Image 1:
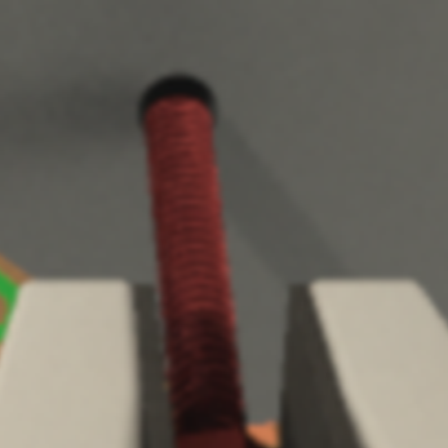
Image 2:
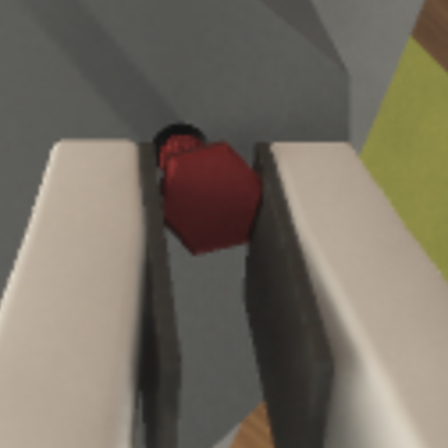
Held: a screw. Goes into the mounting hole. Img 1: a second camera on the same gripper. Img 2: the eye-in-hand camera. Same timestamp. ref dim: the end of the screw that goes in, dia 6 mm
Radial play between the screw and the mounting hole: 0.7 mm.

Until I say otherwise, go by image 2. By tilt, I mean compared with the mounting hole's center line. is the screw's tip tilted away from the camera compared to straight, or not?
yes
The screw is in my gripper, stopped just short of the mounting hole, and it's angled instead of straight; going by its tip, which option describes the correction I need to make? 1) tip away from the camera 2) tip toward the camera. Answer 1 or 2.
2
